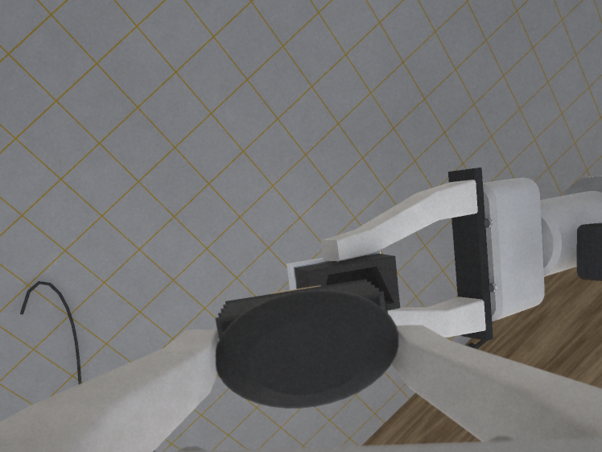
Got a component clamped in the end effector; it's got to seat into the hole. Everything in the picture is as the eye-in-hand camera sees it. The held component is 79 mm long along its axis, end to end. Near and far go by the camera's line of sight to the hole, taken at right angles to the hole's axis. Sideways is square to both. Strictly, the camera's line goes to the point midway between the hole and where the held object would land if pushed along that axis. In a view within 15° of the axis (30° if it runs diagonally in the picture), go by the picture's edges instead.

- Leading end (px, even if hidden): (297, 305)
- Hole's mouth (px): (355, 290)
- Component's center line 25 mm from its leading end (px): (300, 317)
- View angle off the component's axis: 10°
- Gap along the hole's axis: 8 mm
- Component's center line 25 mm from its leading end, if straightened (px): (318, 316)
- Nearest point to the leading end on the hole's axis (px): (363, 293)
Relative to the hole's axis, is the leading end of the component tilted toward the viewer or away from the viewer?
Away
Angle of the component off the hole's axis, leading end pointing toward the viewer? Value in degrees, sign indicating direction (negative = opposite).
-14
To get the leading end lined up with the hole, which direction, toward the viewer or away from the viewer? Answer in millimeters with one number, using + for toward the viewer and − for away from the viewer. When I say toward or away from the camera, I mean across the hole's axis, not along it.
-25
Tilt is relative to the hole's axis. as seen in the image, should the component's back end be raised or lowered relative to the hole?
it should be raised.
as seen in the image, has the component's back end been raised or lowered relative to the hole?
it's been lowered.
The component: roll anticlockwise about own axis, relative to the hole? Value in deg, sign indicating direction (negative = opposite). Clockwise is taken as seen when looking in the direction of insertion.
1
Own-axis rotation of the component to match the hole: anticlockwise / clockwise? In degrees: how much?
Clockwise, 1°
